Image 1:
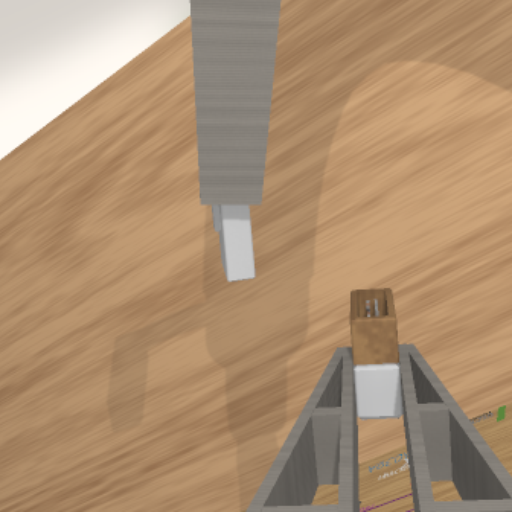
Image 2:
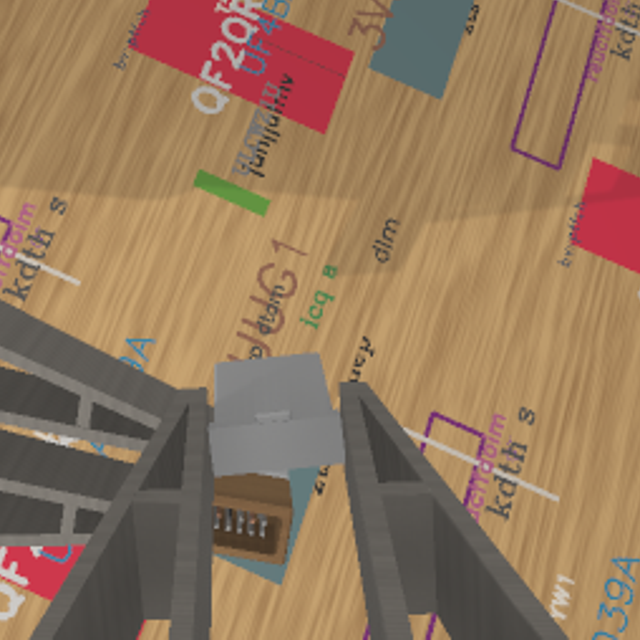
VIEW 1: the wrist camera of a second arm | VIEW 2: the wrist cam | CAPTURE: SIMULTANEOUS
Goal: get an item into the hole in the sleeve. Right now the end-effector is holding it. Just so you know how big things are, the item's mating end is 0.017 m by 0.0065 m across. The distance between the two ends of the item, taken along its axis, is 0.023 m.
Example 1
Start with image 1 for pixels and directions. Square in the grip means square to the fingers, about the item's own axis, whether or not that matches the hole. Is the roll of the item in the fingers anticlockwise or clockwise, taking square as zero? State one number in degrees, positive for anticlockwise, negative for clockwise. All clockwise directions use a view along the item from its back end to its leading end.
3

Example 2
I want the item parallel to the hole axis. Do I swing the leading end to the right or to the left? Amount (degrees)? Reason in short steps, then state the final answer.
Leading end at (238, 270)
10 mm back along its center line: (234, 230)
If it were straight, that would be at (234, 230)
The difference has a component of 0.0 px to the right
At about 4.17 px/mm, that's 0.0 / 4.17 = 0.0 mm
Its back end leans asin(0.0 / 10) = 0° that way
Answer: 0 degrees

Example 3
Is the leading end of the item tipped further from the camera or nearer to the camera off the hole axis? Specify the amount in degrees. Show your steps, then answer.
If it were straight, the item would be seen about 74° from end-on
It's seen about 74° from end-on
Its back end leans 74 - 74 = 0°
Answer: 0 degrees

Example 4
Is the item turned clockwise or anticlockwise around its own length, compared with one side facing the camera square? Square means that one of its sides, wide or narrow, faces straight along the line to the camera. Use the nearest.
Anticlockwise

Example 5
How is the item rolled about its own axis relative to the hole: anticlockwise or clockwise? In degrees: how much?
Anticlockwise, 16 degrees

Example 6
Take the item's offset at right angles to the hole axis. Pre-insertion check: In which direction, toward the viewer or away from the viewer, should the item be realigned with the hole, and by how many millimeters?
Toward the viewer, 4.6 mm

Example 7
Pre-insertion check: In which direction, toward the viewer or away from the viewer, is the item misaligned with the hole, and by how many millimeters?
Away from the viewer, 4.6 mm
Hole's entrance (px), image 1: (372, 302)
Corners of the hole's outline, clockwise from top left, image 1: (357, 291), (385, 289), (388, 315), (357, 317)
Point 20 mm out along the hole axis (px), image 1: (366, 220)
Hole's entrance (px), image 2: (229, 528)
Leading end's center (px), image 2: (268, 376)
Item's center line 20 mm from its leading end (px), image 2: (275, 434)
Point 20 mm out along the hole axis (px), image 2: (230, 599)
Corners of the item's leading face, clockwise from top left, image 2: (213, 362), (319, 350), (324, 390), (218, 401)
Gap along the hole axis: 9.4 mm
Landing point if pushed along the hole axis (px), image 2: (266, 353)
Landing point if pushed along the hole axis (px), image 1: (241, 308)

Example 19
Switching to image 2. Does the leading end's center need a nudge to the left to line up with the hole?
Yes

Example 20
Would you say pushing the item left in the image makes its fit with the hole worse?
No
